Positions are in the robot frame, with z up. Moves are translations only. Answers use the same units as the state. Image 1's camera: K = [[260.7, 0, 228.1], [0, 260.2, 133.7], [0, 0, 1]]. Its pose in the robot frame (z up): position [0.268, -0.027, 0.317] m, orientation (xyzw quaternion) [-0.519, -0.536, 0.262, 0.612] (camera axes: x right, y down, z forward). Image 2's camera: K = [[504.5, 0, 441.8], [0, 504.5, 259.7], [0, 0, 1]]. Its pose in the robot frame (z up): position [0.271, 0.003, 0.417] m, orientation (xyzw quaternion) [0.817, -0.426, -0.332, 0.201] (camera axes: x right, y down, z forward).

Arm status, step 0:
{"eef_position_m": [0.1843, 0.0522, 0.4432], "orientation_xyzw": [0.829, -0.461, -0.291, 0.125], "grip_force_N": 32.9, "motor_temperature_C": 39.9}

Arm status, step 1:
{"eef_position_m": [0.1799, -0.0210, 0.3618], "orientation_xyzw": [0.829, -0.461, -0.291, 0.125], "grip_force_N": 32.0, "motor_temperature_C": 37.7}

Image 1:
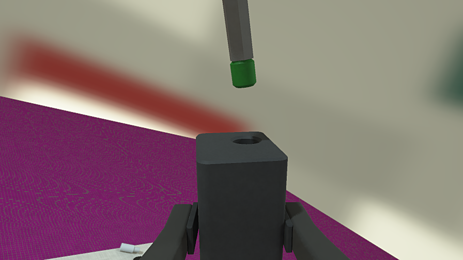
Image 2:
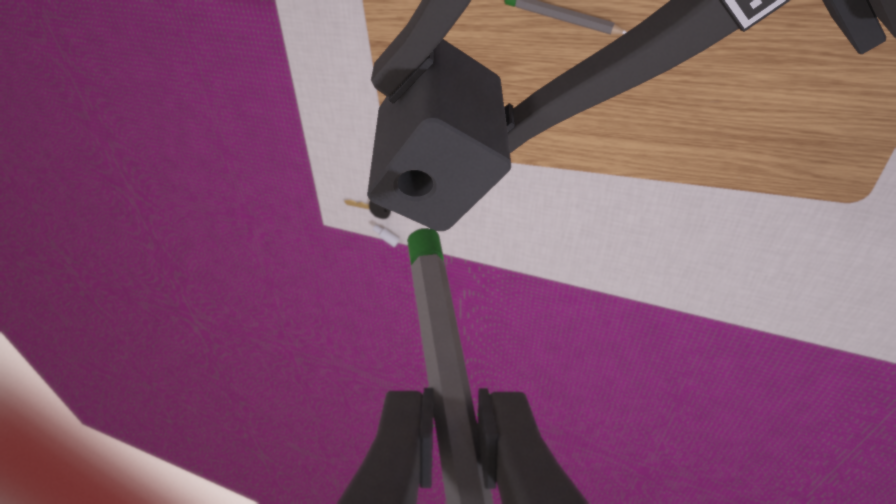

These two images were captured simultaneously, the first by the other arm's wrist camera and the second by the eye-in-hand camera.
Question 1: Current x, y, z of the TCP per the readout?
[0.1799, -0.0210, 0.3618]
